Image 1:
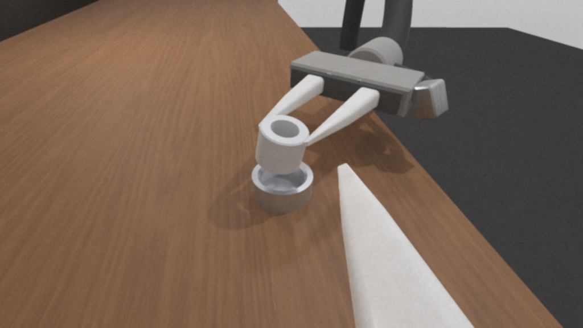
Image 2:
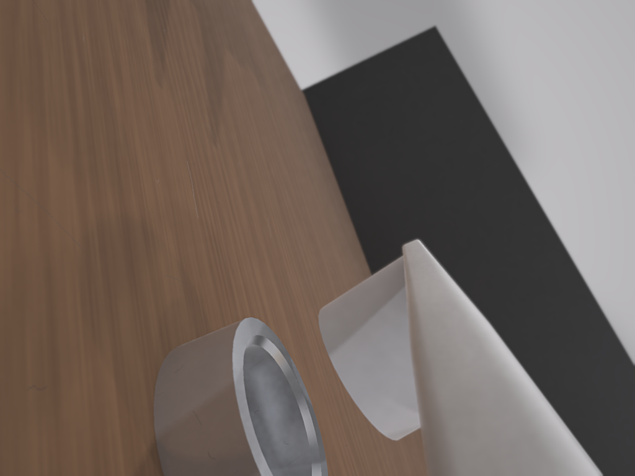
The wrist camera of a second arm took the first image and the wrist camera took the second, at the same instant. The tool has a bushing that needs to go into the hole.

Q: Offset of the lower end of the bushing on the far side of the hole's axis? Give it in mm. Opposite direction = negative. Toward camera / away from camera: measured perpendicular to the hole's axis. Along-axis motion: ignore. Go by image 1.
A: -6.2
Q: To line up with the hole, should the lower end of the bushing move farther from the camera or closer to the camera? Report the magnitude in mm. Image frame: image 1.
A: farther, 6.2 mm
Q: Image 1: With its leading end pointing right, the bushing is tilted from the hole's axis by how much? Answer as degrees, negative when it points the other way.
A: -9
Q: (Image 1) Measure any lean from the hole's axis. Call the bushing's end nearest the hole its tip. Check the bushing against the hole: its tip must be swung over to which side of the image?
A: Right
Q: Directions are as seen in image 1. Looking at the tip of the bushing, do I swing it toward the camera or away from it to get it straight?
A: Toward
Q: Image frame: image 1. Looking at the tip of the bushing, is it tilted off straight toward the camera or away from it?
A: Away
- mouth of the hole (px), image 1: (282, 174)
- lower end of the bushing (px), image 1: (278, 158)
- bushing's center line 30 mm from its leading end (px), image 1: (284, 129)
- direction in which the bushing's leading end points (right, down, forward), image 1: [-0.20, 0.73, 0.66]
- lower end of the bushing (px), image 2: (361, 370)
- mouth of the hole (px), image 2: (285, 417)
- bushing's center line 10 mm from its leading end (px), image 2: (392, 351)
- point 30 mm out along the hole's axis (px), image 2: (391, 377)
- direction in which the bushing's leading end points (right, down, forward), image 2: [-0.81, 0.55, 0.21]
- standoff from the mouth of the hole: 22.5 mm
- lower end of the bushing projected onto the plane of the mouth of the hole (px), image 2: (286, 398)
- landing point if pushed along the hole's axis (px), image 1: (278, 178)
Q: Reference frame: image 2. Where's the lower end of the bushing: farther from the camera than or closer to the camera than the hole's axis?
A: farther
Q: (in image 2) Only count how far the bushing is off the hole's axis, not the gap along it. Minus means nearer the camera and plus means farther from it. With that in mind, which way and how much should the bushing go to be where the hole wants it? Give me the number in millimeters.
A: -5.8 mm
